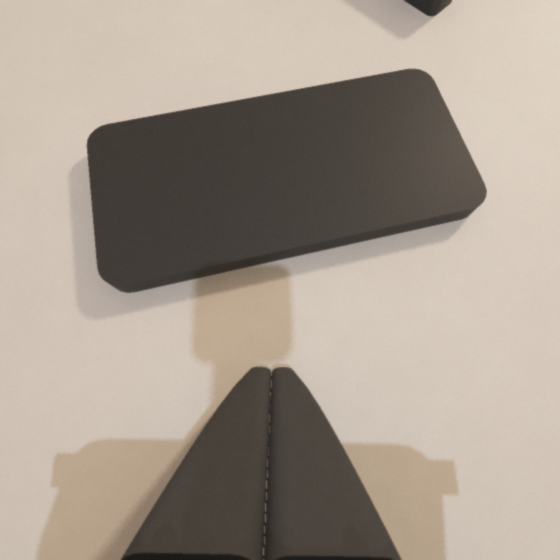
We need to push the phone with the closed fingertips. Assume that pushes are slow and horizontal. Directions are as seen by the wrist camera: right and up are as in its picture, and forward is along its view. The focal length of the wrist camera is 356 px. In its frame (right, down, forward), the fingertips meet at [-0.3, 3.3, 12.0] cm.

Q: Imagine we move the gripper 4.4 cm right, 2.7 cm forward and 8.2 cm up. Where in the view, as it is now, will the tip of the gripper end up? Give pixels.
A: [379, 161]

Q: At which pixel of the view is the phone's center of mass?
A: [282, 171]

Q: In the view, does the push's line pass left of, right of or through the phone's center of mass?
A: Right of it

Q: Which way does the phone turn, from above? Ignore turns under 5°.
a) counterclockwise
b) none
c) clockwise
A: a
